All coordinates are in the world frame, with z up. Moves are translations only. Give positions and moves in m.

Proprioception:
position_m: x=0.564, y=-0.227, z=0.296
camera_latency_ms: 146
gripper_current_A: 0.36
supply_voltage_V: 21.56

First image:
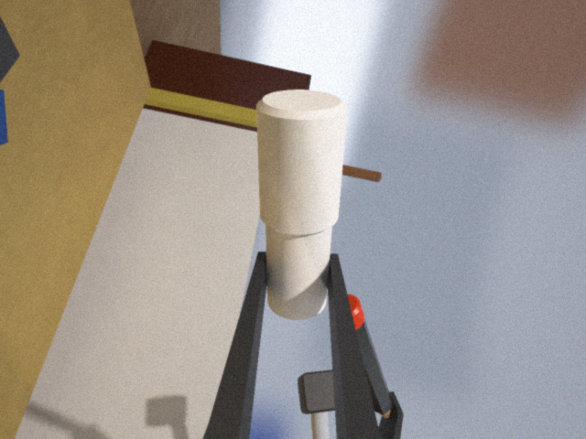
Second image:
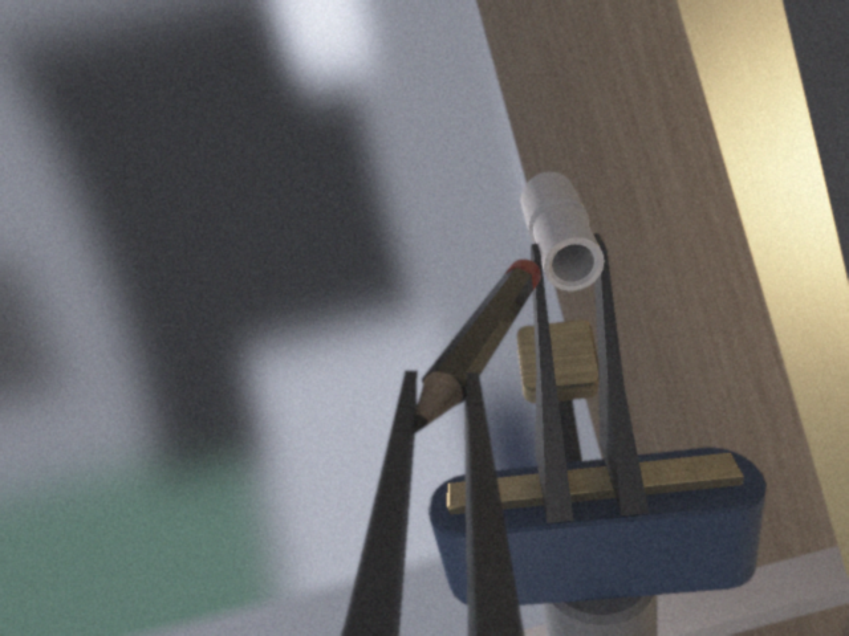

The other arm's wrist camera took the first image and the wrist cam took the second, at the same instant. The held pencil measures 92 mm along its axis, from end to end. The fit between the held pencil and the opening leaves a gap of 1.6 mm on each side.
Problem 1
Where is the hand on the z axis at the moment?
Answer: 0.296
